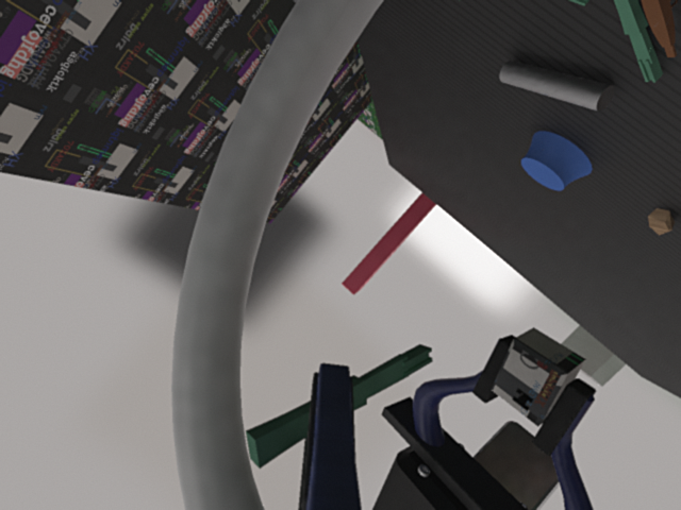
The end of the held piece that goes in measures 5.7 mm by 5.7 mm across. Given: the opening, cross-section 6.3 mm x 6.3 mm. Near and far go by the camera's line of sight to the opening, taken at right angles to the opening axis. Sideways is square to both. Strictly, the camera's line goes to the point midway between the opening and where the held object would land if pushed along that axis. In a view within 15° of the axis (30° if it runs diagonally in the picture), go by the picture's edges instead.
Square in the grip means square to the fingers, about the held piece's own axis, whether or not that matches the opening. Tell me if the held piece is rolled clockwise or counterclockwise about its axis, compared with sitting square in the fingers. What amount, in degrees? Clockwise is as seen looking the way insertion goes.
Counterclockwise, 22 degrees

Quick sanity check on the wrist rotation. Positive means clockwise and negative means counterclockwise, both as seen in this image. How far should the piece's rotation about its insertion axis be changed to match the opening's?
22°

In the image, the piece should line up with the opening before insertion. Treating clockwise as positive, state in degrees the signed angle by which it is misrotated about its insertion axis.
-22°

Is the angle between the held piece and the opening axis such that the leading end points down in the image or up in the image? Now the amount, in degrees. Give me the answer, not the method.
Up, 2 degrees

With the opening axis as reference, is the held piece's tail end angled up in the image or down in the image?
Down

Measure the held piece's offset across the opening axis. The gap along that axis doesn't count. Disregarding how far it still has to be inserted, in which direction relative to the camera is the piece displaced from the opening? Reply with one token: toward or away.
away

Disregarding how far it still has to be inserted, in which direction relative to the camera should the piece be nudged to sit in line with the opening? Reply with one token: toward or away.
toward

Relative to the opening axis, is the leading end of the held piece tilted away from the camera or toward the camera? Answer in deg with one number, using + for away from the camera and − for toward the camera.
0

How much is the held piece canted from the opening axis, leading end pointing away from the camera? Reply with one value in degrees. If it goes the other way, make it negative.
0

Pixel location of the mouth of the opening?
(522, 399)

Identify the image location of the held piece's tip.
(426, 352)

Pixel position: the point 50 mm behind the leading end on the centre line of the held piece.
(324, 409)

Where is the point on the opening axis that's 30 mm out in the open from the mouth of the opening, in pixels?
(475, 435)

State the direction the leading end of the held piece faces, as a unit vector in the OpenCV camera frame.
[0.77, -0.19, 0.61]

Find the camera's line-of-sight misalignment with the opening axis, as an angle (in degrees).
40 degrees

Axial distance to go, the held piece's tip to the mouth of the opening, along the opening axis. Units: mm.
20.2 mm

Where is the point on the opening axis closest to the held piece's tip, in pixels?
(491, 422)
